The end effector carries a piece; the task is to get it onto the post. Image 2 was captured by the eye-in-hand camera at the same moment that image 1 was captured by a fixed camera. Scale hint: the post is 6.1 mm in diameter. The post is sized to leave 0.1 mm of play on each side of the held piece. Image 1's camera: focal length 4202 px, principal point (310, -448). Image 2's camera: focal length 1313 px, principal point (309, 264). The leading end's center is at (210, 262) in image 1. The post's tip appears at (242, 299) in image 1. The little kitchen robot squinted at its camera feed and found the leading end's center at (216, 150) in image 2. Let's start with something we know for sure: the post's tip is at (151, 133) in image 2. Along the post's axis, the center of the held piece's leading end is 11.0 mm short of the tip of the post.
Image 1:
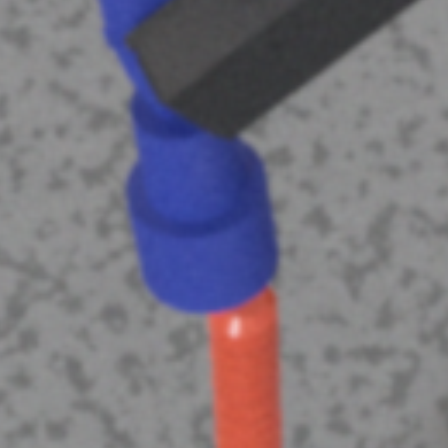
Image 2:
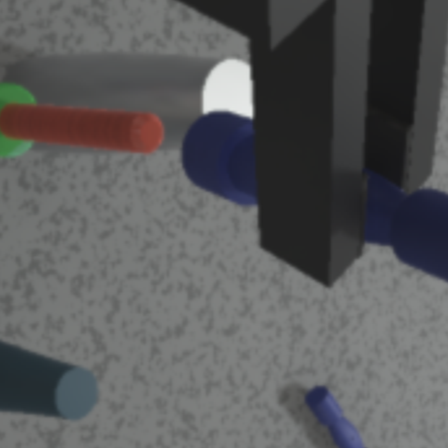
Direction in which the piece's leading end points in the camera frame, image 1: [0.11, 0.77, 0.63]
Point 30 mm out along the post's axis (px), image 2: (292, 146)
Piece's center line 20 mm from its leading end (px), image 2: (295, 180)
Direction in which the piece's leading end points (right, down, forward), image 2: [-0.58, -0.26, 0.77]
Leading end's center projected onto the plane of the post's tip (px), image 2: (168, 145)
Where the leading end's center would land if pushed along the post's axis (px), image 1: (214, 327)
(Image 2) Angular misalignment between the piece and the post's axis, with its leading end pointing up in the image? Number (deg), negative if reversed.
8
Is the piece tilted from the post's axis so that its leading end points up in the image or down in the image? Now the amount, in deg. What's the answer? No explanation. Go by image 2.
8° up
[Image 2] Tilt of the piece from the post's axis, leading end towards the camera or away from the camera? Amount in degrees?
8° away
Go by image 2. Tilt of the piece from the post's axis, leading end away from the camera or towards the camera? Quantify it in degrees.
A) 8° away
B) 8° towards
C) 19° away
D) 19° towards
A
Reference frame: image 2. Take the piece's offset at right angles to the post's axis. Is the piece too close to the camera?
No.
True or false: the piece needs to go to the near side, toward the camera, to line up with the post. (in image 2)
True
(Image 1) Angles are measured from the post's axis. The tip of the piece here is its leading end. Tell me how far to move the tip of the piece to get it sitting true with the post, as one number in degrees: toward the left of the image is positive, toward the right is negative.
5°
